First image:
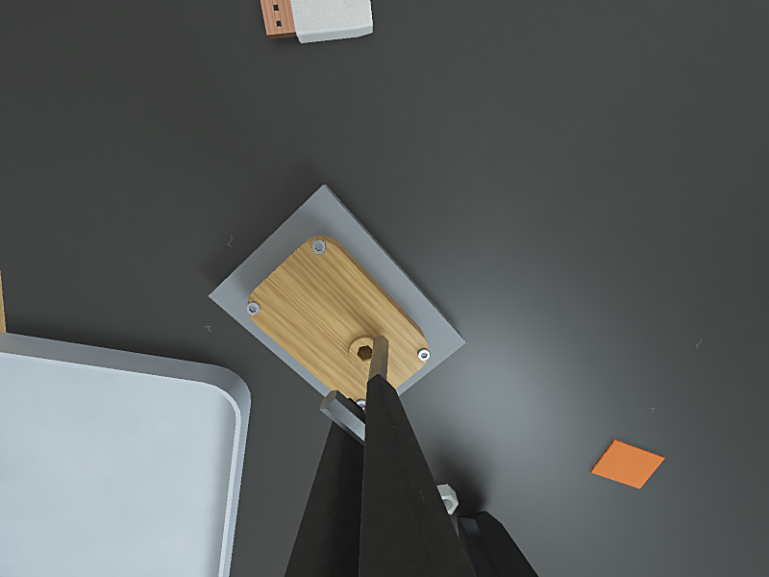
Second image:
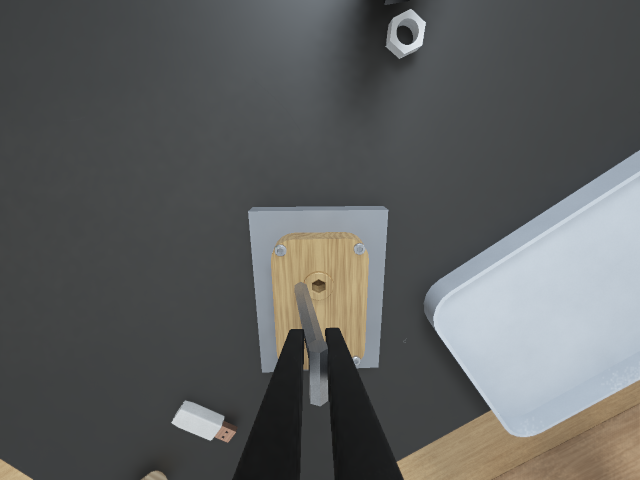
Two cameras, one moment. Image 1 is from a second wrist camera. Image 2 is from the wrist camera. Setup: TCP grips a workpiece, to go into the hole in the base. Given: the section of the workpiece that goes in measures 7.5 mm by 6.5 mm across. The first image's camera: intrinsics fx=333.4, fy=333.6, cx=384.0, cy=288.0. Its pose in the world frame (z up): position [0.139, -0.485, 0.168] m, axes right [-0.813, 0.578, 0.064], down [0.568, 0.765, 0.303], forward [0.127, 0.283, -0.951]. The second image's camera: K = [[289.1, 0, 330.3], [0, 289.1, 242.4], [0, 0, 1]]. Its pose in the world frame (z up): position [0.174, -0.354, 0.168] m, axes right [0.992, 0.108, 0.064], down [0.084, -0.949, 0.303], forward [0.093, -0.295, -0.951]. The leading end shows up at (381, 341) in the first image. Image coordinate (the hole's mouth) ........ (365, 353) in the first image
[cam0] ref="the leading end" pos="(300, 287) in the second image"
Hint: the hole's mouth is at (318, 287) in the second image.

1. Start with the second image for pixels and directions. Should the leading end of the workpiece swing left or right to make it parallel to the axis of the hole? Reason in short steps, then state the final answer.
Leading end at (300, 287)
50 mm back along its center line: (315, 346)
If it were straight, that would be at (295, 349)
The difference has a component of 20.3 px right
At about 2.73 px/mm, that's 20.3 / 2.73 = 7.4 mm
Its tail end leans asin(7.4 / 50) = 9° that way, so its leading end points left
Answer: Right
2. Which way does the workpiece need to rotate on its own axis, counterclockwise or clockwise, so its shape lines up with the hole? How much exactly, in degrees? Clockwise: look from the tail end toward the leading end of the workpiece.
0°
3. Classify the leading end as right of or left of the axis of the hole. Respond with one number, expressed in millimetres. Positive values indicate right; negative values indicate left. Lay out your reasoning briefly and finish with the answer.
Leading end at (300, 287), hole at (318, 287)
Gap along the axis ≈ 0.6 mm
Pushed straight in, it lands at (300, 287)
Its miss has a component of 18.2 px left
Scale that way ≈ 1.88 px/mm
Offset = 18.2 / 1.88 = 9.7 mm
Answer: -9.7
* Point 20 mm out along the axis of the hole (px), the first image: (365, 377)
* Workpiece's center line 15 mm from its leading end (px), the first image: (379, 360)
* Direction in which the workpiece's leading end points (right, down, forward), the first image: [0.04, -0.40, 0.92]
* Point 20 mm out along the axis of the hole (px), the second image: (319, 306)
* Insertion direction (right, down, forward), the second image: [-0.06, -0.30, 0.95]
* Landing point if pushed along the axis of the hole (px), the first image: (381, 340)
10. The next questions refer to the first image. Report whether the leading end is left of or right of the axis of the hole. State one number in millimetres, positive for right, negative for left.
7.7
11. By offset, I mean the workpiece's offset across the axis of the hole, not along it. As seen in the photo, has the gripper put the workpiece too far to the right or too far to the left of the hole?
It has put it too far to the right.
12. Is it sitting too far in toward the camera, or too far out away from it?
Too far in toward the camera
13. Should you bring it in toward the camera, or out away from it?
Out away from it
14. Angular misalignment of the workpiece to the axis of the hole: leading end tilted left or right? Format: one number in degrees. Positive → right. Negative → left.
6
